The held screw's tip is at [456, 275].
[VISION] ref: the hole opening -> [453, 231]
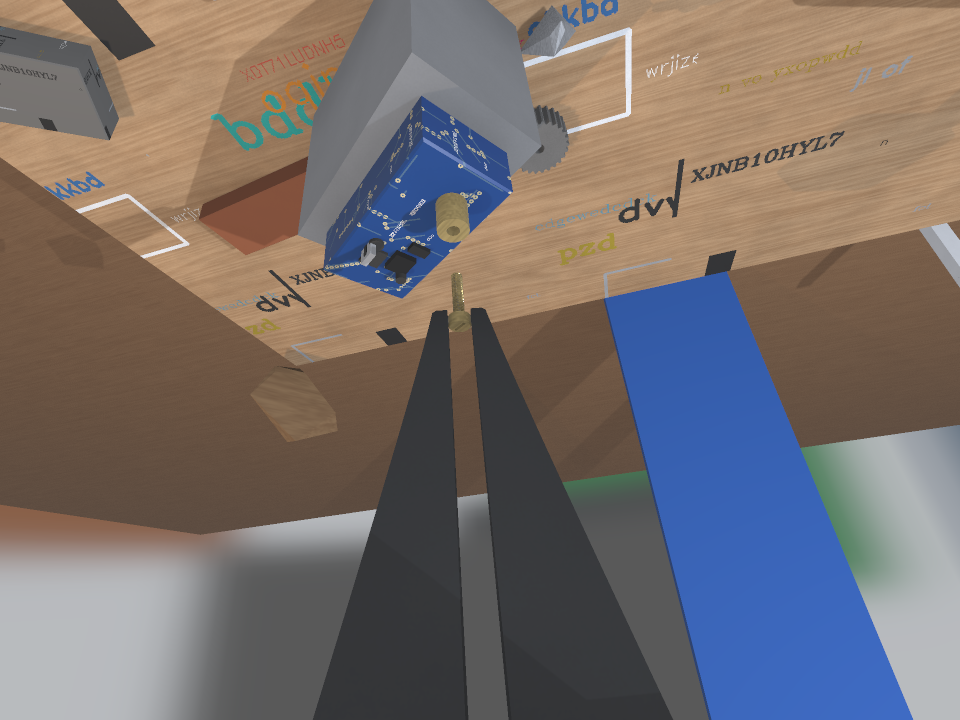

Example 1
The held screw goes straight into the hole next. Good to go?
Yes. It's lined up and straight, so push it straight in.
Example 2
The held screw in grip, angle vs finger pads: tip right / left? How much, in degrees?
0°
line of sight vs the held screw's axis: 51°
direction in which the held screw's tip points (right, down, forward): [-0.08, -0.88, 0.48]
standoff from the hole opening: 2.1 cm
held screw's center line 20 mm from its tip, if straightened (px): [460, 323]
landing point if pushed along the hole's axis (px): [453, 231]
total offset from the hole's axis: 0.0 cm
